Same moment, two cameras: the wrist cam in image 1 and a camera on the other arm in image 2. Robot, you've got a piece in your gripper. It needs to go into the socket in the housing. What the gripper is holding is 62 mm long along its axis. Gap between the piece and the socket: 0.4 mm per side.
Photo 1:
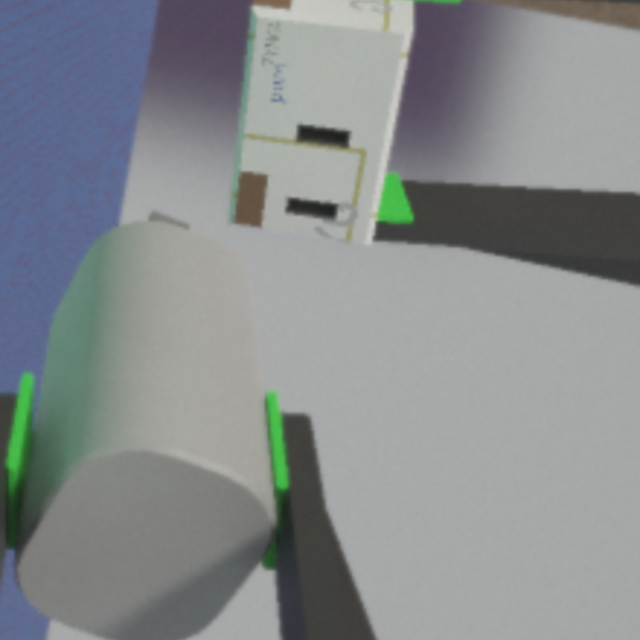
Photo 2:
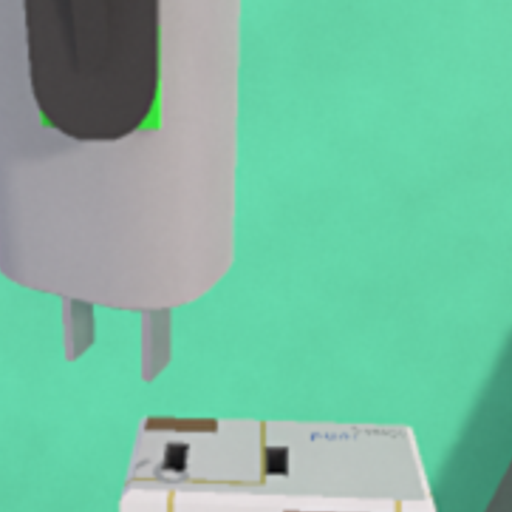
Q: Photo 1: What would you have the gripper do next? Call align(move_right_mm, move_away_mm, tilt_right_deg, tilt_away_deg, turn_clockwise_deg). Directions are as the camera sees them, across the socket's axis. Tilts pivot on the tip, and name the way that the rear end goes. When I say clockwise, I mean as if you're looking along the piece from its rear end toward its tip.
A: align(22.2, -18.8, -9, 1, -21)
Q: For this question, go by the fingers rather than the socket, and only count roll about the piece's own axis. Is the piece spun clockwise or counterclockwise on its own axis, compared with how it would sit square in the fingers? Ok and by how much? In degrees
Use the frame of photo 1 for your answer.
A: Clockwise, 21°
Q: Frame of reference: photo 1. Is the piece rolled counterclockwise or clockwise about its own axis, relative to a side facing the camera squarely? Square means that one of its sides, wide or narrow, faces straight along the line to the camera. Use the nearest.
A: Clockwise
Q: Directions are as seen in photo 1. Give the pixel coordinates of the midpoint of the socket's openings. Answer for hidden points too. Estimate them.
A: (317, 173)
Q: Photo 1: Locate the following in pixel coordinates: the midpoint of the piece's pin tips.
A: (151, 249)
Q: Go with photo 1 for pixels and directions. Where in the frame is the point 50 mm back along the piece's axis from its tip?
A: (144, 479)
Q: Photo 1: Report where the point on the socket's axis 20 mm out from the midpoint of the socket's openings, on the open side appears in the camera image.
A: (309, 245)
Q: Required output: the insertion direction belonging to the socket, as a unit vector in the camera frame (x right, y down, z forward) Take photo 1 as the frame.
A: [0.23, -0.49, 0.84]
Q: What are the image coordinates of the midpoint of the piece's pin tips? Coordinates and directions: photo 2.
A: (118, 362)
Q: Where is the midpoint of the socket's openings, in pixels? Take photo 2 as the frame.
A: (225, 458)
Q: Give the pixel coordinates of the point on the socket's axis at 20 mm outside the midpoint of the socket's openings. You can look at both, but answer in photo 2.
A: (229, 308)
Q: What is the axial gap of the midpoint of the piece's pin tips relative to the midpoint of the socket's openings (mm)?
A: 2.7 mm
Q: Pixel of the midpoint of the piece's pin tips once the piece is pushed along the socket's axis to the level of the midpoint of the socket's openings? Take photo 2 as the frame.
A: (118, 379)
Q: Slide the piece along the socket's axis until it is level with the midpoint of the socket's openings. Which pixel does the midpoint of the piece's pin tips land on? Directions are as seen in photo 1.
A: (154, 240)
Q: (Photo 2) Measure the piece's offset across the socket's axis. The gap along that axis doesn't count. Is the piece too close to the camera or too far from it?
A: Too far
